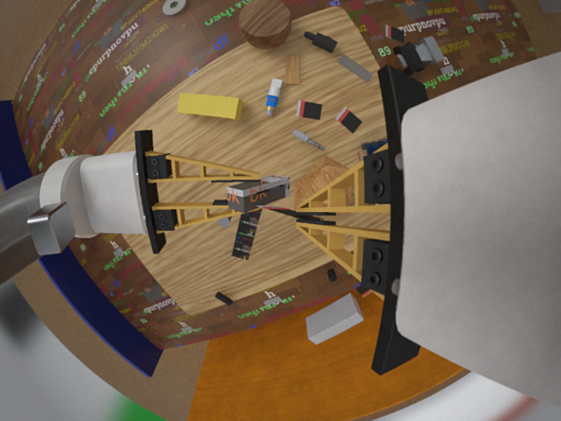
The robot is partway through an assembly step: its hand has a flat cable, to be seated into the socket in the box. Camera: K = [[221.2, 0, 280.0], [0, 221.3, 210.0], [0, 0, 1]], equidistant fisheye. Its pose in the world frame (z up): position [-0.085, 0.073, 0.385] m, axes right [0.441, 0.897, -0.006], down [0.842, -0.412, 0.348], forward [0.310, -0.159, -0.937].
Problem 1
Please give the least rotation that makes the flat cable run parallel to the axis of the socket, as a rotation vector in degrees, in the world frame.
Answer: [1, -1, 1]
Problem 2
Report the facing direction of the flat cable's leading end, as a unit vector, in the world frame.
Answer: [-0.37, -0.70, -0.61]
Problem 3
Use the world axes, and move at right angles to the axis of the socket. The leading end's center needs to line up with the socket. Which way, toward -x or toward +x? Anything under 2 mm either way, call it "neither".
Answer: -x
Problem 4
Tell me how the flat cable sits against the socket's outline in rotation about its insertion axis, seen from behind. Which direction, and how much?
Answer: Clockwise, 17 degrees
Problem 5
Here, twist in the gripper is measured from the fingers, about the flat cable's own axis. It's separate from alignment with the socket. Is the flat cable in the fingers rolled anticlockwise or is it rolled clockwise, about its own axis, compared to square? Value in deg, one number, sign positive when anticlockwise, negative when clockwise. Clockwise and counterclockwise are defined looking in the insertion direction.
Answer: 0
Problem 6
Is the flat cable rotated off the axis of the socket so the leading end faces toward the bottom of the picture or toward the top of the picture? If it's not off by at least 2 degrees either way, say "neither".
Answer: neither
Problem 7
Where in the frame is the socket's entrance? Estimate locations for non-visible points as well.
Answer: (270, 189)
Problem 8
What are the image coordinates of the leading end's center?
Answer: (269, 206)
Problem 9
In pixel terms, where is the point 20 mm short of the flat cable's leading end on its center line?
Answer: (292, 213)
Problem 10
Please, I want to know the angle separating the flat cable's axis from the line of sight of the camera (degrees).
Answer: 52 degrees
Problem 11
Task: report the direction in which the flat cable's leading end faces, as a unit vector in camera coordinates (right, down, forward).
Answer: [-0.79, -0.23, 0.57]
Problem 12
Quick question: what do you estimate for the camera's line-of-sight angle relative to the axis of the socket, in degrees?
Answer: 50 degrees
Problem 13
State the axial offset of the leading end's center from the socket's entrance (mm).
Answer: 1.7 mm
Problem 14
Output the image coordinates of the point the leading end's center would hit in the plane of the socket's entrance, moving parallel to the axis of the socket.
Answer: (267, 205)
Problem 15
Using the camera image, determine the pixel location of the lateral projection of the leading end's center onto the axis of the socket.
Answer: (272, 189)
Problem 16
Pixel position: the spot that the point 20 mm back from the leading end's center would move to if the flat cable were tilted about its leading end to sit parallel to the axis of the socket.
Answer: (292, 212)
